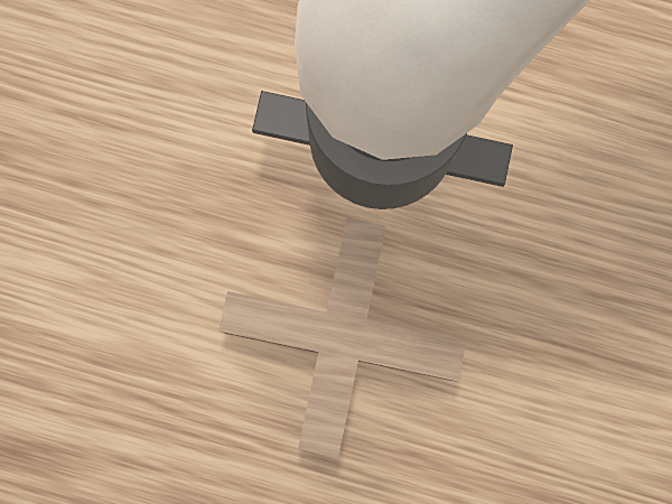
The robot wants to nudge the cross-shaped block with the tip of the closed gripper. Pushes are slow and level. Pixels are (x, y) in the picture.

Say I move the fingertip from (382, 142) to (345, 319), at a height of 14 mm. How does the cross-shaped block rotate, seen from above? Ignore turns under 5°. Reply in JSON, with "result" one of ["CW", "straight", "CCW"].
{"result": "straight"}

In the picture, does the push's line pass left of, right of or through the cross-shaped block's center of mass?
Through it

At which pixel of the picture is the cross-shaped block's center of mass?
(342, 337)

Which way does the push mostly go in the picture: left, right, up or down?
down
